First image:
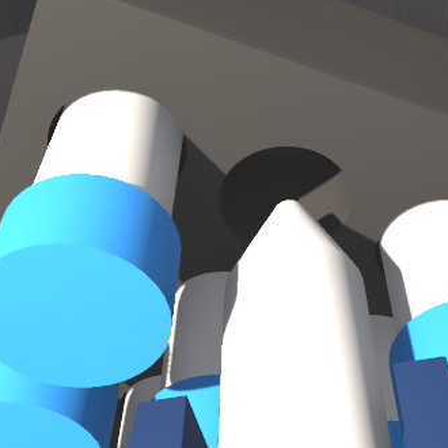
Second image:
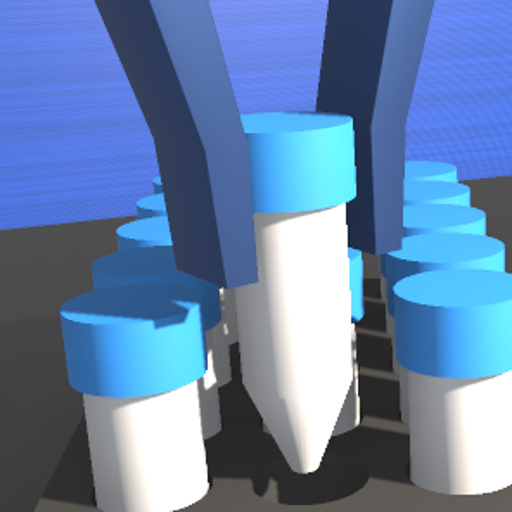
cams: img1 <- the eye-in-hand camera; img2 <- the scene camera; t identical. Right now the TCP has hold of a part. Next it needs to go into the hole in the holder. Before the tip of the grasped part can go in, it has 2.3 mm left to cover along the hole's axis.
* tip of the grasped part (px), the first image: (289, 212)
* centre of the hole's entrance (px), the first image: (285, 200)
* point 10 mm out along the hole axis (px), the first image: (287, 238)
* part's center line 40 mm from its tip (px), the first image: (301, 404)
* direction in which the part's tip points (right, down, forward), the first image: [0.00, -0.50, 0.87]
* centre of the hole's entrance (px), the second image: (310, 477)
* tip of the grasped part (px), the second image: (304, 467)
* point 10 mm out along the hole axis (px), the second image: (307, 432)
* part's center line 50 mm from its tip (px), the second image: (288, 226)
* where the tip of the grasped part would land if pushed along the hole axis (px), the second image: (305, 477)
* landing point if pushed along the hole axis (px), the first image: (289, 203)
